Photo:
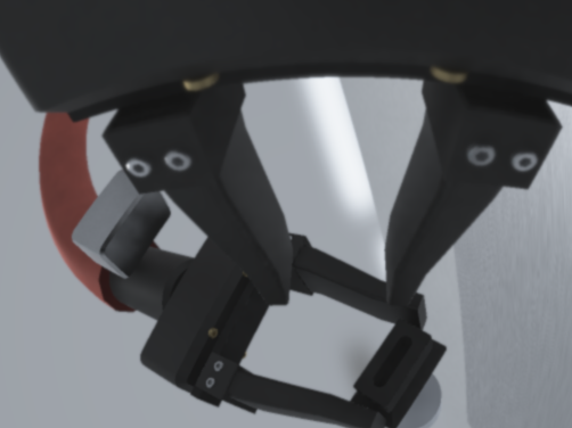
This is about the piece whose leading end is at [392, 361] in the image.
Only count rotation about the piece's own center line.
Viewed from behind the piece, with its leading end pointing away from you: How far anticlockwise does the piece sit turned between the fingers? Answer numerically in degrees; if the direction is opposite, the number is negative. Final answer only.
12

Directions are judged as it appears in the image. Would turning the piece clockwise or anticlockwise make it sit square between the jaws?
anticlockwise
